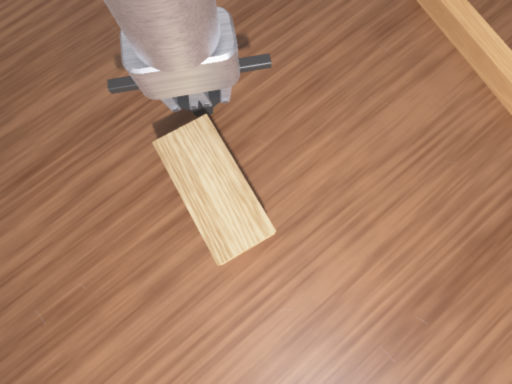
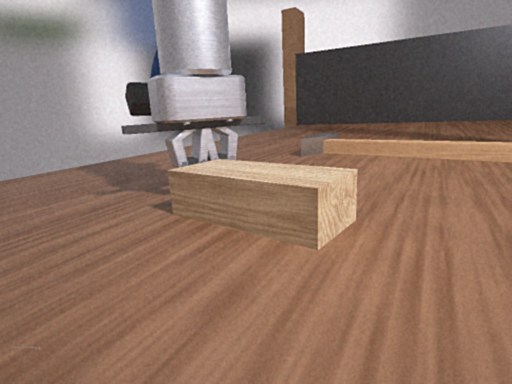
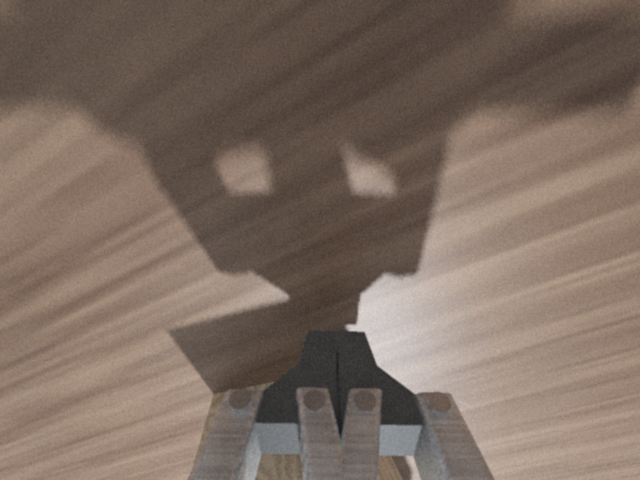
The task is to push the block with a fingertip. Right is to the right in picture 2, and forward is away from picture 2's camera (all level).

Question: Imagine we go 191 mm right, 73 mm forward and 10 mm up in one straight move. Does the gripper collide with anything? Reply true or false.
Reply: false
